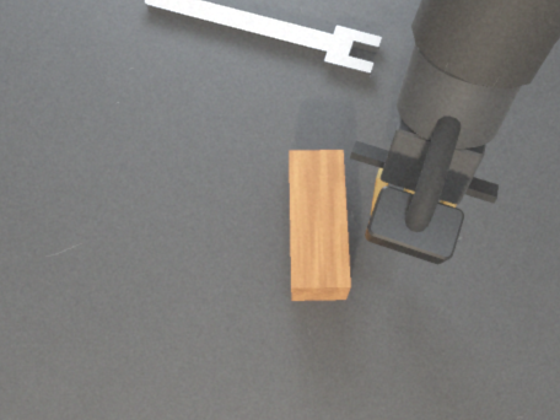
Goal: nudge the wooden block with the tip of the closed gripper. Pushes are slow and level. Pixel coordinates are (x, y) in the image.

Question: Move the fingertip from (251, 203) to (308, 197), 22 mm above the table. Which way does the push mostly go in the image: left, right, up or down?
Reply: right

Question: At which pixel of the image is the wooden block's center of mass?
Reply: (317, 225)

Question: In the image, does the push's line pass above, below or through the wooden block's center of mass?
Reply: Above it

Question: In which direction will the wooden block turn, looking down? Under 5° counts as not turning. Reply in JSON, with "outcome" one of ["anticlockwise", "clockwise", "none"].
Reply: {"outcome": "clockwise"}
